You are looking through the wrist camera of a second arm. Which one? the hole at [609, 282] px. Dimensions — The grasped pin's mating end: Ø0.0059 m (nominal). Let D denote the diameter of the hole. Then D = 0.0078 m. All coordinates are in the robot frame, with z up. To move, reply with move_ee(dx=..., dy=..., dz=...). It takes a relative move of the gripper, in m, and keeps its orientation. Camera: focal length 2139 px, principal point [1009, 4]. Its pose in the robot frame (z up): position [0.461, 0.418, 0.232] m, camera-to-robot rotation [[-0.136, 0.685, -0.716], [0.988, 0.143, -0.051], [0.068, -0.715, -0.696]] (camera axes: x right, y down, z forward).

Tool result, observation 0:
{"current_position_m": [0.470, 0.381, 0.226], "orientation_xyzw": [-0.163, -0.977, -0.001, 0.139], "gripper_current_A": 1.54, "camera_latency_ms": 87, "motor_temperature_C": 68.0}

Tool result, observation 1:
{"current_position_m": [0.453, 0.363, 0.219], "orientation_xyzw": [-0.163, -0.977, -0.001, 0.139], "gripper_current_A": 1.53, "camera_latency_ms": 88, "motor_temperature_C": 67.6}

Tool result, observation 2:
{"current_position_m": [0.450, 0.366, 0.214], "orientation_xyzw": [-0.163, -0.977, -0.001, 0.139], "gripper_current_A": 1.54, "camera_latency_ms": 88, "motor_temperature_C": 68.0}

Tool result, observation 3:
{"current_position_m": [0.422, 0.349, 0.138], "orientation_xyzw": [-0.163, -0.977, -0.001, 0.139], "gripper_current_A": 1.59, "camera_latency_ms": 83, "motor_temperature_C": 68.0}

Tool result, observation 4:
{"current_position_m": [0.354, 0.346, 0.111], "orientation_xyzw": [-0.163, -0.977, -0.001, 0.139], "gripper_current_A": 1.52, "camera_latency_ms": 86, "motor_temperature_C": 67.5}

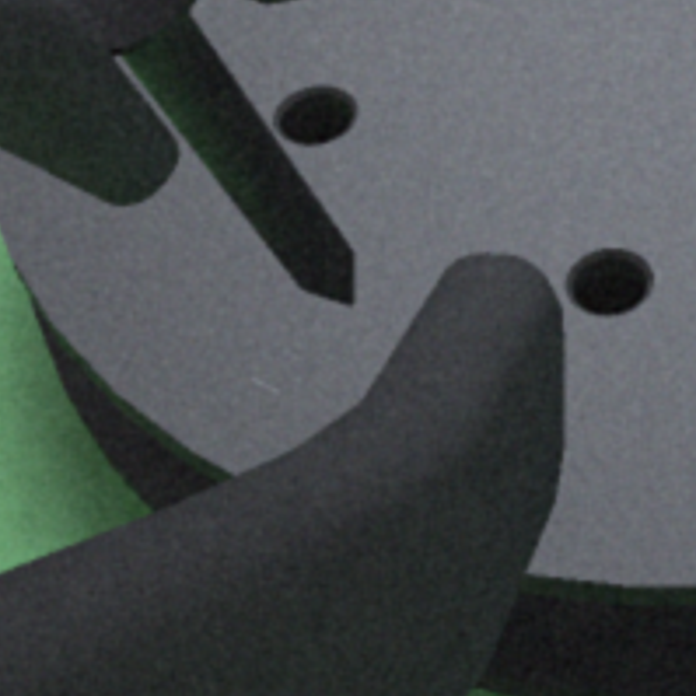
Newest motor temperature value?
67.5 C
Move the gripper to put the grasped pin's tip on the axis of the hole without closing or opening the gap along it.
move_ee(dx=-0.014, dy=0.021, dz=0.000)
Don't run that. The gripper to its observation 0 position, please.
move_ee(dx=0.116, dy=0.035, dz=0.115)
